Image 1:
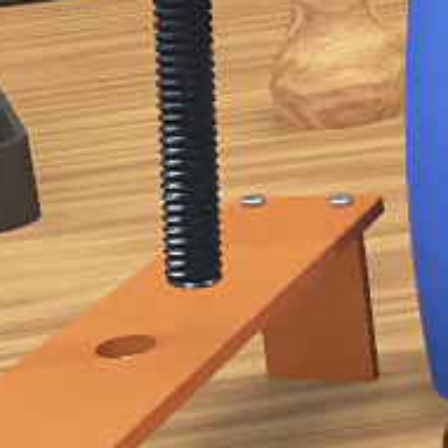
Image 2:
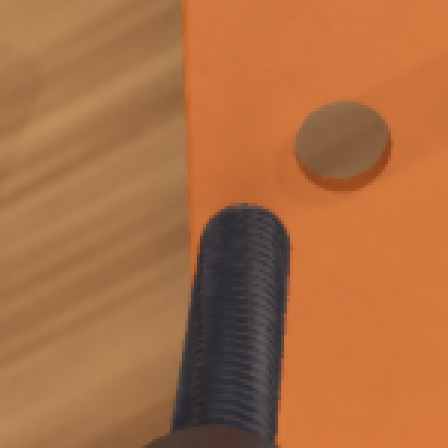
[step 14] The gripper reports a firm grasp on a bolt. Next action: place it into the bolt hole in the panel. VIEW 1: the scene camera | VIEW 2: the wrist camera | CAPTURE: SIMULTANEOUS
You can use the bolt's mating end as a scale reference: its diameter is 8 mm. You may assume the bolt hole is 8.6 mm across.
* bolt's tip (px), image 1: [194, 279]
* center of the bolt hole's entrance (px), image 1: [126, 346]
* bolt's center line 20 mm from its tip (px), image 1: [188, 138]
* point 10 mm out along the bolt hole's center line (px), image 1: [115, 277]
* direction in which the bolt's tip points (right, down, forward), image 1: [0.00, 0.95, 0.32]
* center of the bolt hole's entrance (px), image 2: [343, 146]
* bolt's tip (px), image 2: [245, 244]
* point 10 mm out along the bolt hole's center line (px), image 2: [354, 192]
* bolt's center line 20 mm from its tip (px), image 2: [233, 349]
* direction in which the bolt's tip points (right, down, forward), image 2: [0.05, -0.53, 0.85]
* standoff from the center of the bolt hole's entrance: 8.0 mm
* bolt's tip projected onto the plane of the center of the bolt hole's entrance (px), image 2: [239, 206]
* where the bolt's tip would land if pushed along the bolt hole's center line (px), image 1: [202, 334]
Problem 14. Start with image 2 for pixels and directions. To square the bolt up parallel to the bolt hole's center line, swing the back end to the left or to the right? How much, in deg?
right, 6 deg
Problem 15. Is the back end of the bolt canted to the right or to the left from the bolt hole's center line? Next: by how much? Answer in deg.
left, 6 deg
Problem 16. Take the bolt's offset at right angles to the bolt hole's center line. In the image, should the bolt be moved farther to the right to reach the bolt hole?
Yes
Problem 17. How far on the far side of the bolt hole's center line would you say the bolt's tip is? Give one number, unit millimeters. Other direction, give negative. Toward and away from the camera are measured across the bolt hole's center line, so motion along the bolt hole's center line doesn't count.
3.6
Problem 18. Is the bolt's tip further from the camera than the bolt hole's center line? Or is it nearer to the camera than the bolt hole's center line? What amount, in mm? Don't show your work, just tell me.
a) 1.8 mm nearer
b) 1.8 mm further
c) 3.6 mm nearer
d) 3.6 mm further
d
